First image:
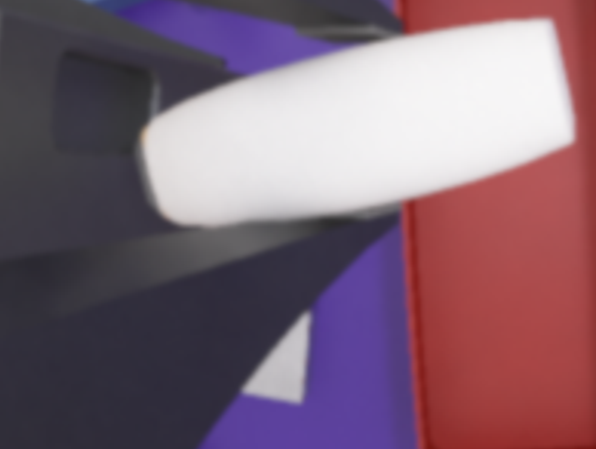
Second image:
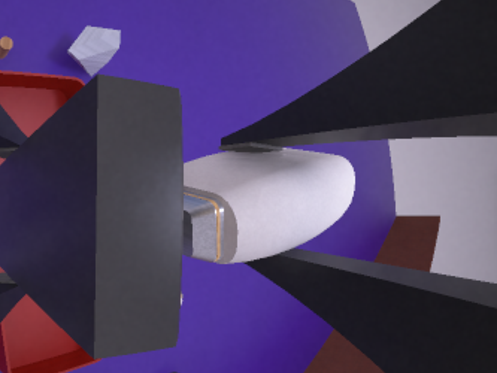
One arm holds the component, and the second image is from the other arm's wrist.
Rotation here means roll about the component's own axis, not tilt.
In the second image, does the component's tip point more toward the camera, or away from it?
toward
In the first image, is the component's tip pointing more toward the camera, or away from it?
away
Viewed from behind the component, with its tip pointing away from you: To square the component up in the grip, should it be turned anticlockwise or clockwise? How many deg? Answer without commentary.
9° clockwise
